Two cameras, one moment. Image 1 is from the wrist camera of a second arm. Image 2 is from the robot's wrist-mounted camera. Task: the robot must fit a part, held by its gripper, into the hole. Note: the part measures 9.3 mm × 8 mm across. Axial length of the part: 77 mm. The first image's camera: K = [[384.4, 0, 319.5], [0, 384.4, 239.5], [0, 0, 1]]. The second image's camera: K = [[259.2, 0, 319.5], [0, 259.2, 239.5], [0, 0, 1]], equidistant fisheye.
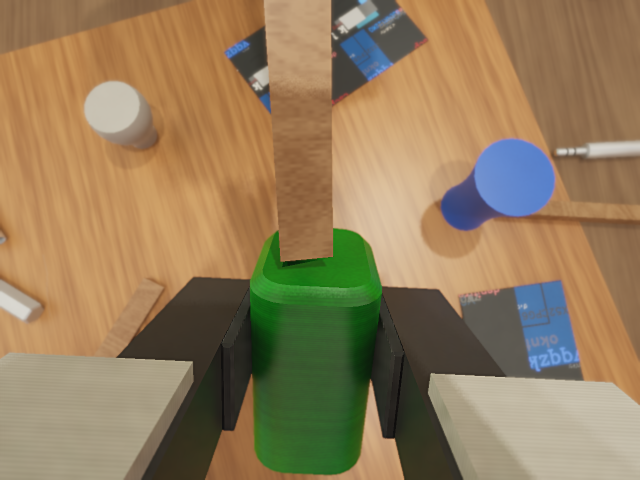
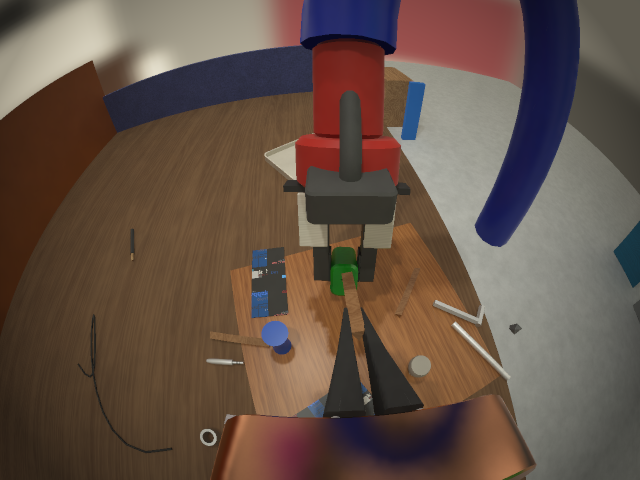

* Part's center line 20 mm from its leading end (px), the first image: (300, 139)
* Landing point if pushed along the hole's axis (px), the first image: (304, 270)
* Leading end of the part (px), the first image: (305, 253)
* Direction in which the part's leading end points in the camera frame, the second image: [0.00, -0.36, 0.93]

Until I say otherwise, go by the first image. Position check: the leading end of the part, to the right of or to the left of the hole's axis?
Right

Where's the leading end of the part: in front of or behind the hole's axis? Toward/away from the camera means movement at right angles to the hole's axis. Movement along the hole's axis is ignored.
In front
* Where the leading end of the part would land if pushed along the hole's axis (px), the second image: (347, 273)

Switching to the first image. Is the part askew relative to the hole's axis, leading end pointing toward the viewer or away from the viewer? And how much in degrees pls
2 deg toward

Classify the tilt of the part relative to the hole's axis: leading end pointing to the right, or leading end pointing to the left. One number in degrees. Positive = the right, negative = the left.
4
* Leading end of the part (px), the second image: (347, 275)

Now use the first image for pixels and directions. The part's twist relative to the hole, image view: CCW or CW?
CW
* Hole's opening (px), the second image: (347, 279)
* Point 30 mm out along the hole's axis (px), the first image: (306, 95)
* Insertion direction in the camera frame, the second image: [0.07, -0.33, 0.94]
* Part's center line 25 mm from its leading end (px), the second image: (350, 290)
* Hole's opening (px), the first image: (301, 255)
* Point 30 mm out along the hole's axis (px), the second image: (348, 297)
